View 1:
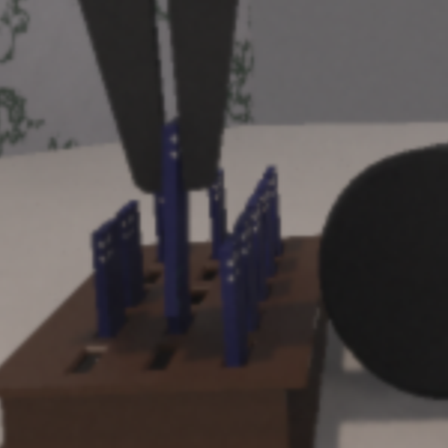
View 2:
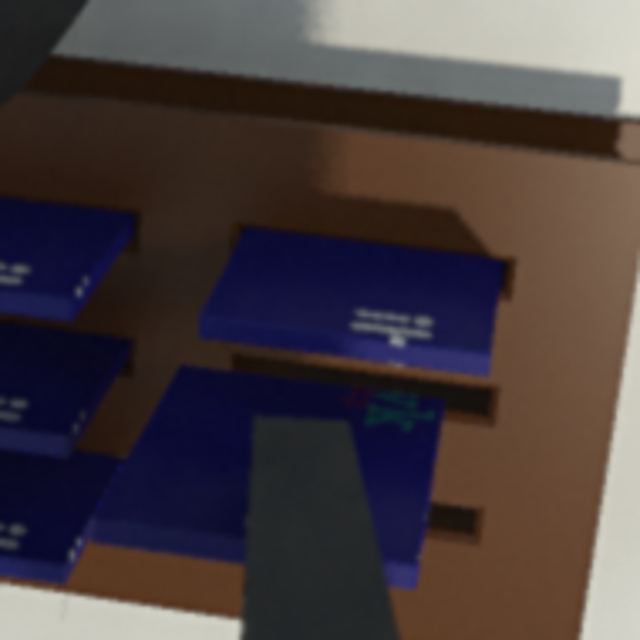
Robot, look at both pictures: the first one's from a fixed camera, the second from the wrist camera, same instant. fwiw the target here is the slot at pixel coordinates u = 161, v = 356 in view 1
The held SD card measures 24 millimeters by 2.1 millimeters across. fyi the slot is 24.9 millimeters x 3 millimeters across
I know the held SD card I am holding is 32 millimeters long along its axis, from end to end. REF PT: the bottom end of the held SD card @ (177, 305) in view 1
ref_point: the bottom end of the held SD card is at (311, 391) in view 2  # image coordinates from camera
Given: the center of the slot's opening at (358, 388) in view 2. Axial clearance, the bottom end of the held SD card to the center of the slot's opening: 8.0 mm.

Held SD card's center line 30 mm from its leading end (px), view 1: (176, 131)
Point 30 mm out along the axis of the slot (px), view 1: (148, 181)
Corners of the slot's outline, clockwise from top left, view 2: (229, 356), (492, 391), (488, 420), (227, 385)
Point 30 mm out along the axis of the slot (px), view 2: (310, 550)
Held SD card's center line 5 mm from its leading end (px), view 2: (303, 412)
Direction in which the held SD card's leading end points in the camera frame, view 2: [0.15, -0.31, 0.94]
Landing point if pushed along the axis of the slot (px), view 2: (324, 354)
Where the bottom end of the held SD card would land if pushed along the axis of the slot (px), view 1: (180, 351)
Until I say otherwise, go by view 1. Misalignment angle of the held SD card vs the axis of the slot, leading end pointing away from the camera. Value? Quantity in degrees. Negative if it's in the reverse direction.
1
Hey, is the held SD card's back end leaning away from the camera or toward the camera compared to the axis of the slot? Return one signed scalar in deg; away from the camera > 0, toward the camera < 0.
-1
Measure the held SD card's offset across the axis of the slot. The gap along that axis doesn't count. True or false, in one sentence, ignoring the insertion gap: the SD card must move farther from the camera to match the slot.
False, it must not move farther from the camera.
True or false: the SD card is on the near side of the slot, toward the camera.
False
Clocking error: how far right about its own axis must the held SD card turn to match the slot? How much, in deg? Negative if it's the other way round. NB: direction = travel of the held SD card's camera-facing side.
0
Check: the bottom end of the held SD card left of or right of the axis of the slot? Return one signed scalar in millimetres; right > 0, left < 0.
3
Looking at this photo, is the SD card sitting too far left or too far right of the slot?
It's sitting too far right.
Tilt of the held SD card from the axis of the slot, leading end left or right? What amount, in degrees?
Left, 4°
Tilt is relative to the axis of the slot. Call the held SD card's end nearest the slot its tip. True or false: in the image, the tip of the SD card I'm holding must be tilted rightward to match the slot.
True
